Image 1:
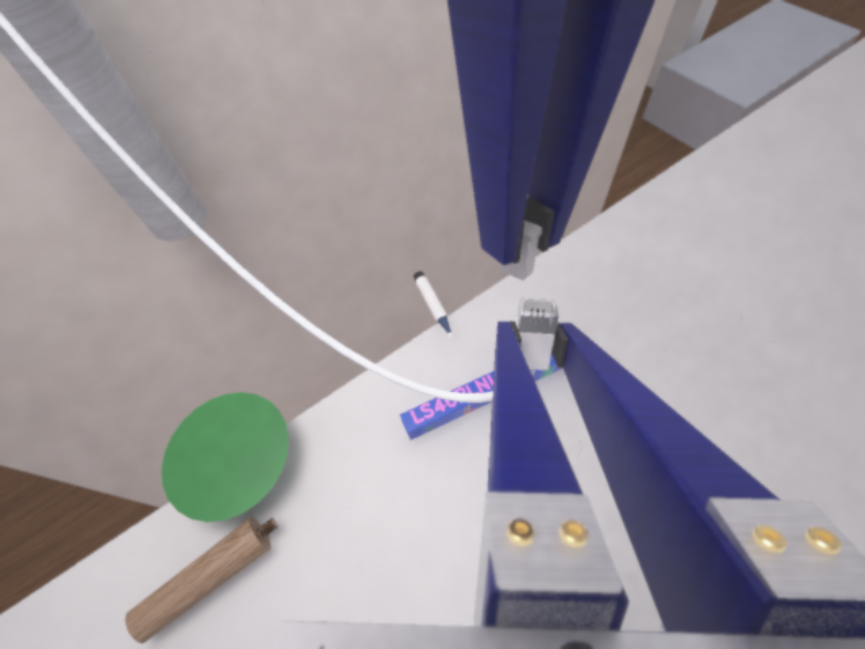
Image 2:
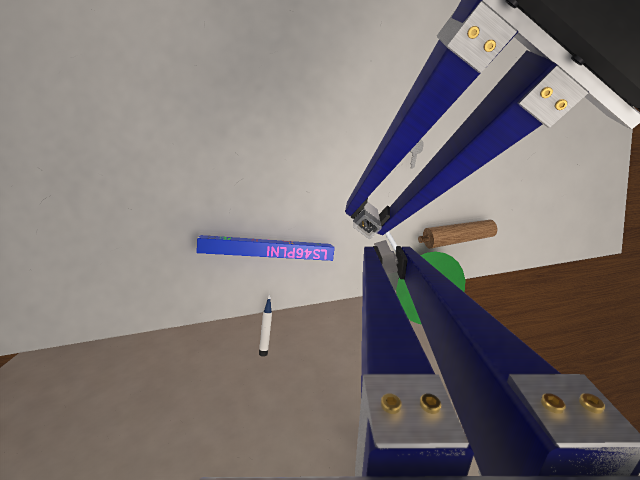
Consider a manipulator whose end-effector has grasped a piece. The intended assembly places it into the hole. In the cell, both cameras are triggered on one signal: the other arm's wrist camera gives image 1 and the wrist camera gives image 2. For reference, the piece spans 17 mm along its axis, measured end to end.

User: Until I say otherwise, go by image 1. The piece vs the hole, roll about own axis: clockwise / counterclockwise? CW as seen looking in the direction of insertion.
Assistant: Clockwise
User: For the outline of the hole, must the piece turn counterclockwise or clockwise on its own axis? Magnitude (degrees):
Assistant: Counterclockwise, 33°
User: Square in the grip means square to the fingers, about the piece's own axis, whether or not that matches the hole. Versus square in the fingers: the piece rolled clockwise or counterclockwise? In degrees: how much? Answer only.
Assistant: Counterclockwise, 19°
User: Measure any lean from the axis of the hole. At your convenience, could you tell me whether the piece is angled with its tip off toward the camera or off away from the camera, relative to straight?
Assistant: Away
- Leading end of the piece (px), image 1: (516, 271)
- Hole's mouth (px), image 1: (538, 306)
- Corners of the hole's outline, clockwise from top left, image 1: (524, 300), (552, 301), (554, 313), (525, 311)
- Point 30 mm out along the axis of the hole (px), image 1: (552, 224)
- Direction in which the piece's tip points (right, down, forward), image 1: [0.03, 0.75, 0.66]
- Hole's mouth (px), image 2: (367, 227)
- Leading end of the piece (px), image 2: (381, 248)
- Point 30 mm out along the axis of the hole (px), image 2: (371, 257)
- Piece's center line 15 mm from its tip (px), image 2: (387, 262)
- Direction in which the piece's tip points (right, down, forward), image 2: [-0.01, -0.40, 0.92]
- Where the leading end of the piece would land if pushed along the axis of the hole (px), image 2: (379, 236)
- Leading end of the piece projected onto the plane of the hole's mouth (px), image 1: (512, 305)
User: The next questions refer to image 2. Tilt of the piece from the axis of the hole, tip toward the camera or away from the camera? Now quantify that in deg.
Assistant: Away, 4°
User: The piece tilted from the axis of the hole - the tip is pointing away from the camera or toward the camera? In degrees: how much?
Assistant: Away, 4°
